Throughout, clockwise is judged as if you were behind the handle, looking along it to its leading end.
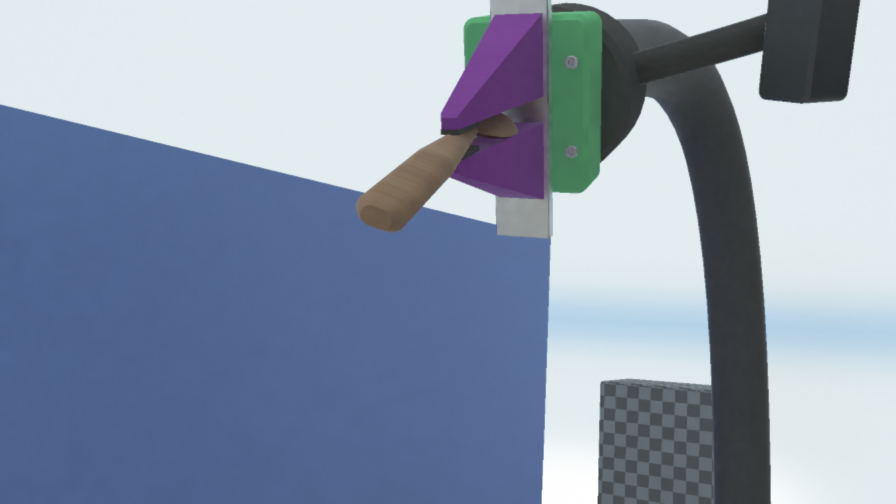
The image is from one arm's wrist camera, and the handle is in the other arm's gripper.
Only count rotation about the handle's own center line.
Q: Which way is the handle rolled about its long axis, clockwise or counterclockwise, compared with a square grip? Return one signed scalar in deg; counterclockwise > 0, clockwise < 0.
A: 21
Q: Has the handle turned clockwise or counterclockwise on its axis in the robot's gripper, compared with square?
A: Counterclockwise
